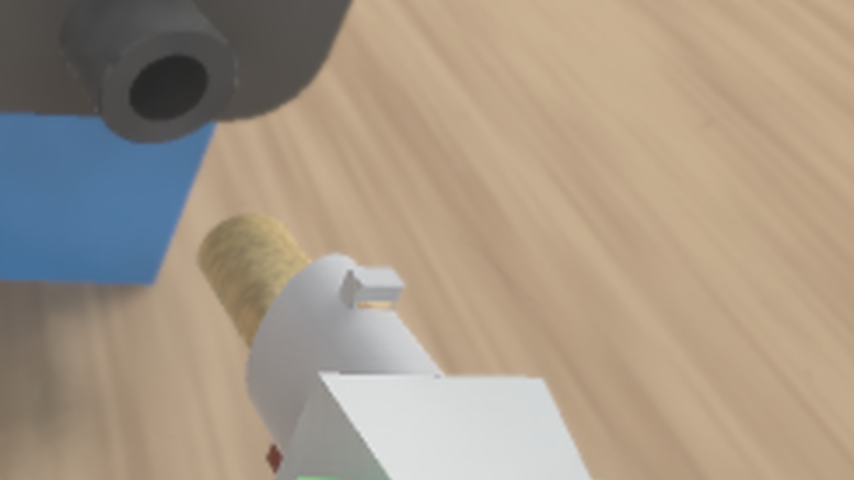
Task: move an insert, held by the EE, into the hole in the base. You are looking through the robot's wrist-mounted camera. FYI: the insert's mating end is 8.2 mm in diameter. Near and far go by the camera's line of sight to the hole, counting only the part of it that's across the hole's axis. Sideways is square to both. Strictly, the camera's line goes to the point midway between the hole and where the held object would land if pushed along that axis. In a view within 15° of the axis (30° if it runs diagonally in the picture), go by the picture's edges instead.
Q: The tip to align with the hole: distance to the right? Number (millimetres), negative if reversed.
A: 3.3

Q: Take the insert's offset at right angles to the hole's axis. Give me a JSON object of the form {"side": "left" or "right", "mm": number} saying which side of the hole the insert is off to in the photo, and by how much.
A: {"side": "left", "mm": 3.3}

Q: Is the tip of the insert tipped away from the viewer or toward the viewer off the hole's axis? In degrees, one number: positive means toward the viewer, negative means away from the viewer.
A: -2

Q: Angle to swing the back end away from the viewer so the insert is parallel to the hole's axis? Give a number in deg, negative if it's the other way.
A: 2

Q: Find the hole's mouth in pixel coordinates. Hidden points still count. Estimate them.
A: [168, 88]

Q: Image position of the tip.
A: [241, 247]

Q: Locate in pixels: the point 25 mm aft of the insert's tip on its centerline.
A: [373, 443]

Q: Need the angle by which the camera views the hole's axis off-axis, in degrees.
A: 39 degrees

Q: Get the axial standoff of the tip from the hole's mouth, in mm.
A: 25.2 mm

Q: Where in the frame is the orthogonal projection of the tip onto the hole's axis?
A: [272, 226]

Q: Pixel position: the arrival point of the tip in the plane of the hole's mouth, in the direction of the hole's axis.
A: [142, 107]

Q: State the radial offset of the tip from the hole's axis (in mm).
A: 3.3 mm
